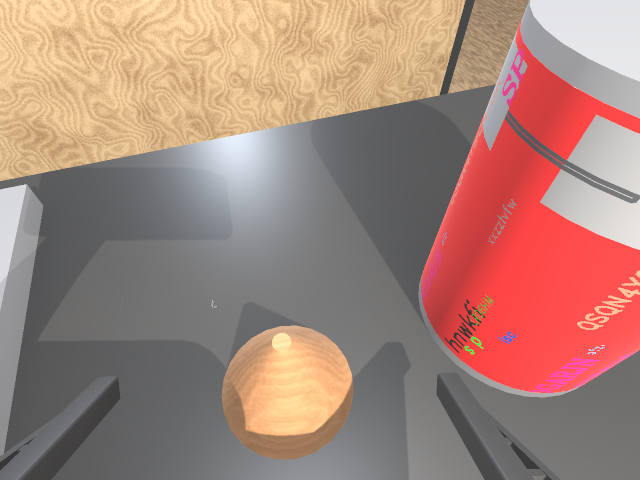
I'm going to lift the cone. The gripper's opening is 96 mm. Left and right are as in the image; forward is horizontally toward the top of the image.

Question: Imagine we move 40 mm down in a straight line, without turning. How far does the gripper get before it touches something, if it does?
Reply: About 21 mm
